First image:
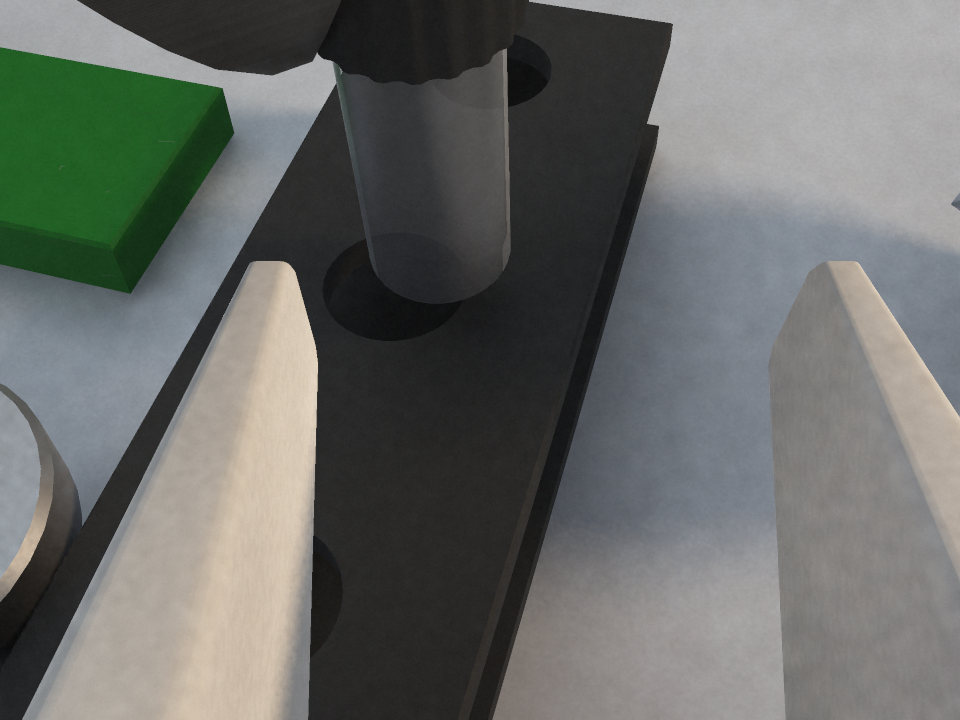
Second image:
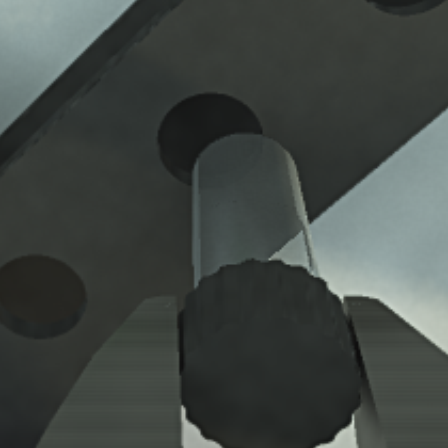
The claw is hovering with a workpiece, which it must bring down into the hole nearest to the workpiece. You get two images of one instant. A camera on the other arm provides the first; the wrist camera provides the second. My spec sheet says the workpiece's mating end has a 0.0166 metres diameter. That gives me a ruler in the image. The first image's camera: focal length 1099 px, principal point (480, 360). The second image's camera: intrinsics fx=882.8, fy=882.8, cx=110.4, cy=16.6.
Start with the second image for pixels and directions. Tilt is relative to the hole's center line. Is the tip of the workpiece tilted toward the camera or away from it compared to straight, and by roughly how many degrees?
Toward the camera, 2.7°

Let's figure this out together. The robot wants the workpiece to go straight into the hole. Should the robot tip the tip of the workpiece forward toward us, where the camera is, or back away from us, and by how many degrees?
Back away from us, 2.7 degrees.

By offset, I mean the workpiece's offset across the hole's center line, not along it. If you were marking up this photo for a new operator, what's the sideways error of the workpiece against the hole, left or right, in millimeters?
Right, 4 mm

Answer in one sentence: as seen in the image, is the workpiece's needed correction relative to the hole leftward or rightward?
Its needed correction is leftward.

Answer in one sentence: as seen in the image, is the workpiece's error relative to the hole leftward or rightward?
Its error is rightward.

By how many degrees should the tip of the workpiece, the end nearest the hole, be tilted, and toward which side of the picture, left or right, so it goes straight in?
3.1° to the left

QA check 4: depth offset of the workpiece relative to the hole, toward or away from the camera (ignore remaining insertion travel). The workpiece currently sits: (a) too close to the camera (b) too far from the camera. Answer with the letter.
b

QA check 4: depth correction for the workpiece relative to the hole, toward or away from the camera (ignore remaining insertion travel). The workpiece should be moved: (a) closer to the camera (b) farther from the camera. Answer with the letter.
a
